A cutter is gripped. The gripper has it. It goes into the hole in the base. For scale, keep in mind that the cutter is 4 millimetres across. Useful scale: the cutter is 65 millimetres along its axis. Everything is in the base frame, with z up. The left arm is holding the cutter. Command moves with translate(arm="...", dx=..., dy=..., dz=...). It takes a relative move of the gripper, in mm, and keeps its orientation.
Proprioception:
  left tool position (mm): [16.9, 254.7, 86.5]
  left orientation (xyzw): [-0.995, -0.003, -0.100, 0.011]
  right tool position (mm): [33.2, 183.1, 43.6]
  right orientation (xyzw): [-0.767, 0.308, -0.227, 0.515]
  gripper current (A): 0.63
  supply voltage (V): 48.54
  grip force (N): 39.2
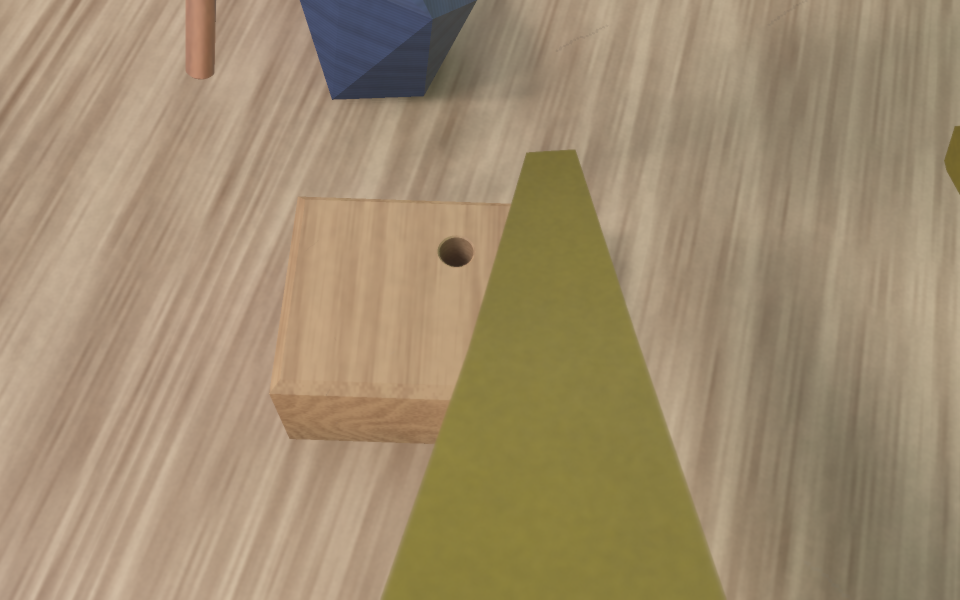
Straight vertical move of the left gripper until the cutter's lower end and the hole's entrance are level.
translate(arm="left", dx=0.0, dy=0.0, dz=-17.8)
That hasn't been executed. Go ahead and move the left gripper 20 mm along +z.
translate(arm="left", dx=0.0, dy=0.0, dz=20.0)
